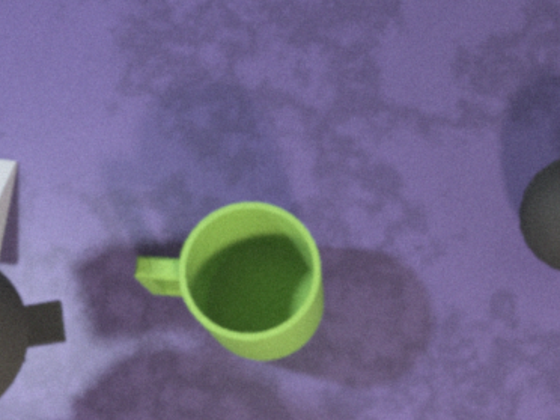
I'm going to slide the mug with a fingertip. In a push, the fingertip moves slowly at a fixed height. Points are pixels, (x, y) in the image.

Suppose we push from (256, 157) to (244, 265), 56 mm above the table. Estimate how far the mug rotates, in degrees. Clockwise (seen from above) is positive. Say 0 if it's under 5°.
0
